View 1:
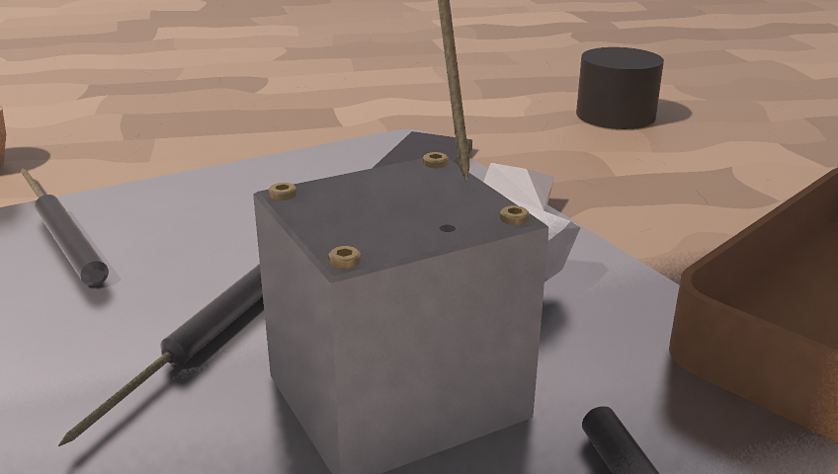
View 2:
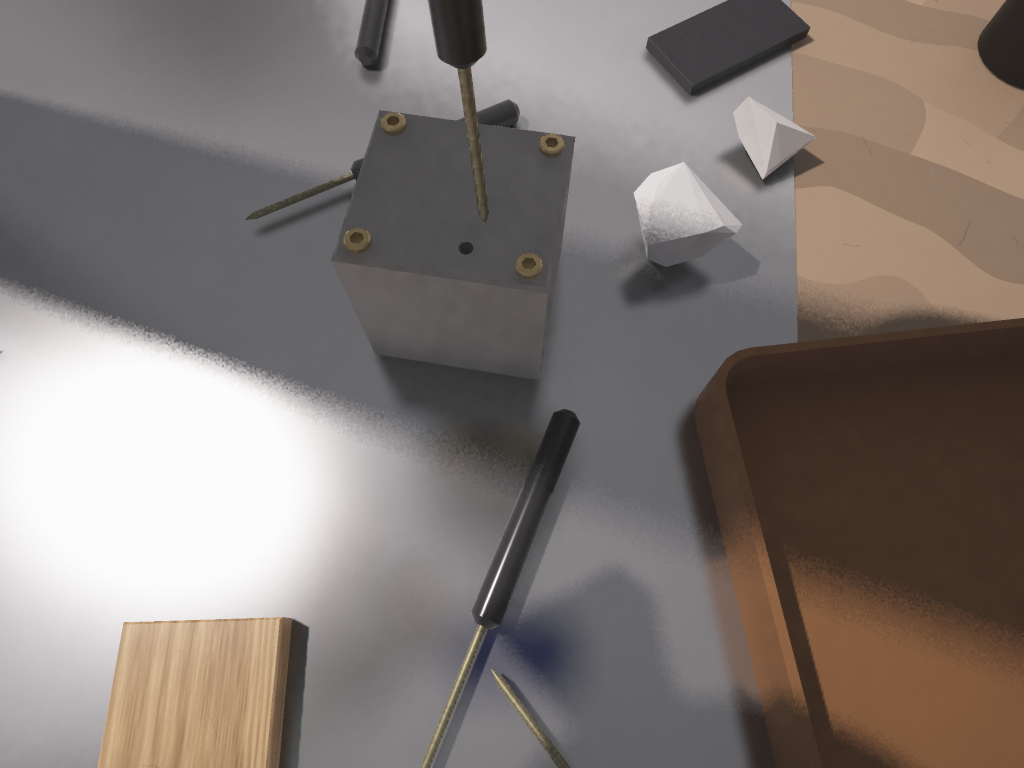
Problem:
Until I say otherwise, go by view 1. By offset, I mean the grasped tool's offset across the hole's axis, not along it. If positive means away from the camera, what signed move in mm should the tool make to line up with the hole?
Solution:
-3.1 mm

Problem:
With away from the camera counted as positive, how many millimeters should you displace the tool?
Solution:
-3.1 mm

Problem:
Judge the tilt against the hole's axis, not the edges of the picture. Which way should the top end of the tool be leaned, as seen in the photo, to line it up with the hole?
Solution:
Right

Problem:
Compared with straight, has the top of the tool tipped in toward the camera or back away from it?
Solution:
It has tipped 4 degrees back away from the camera.

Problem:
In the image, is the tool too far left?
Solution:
No

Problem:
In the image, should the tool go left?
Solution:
Yes
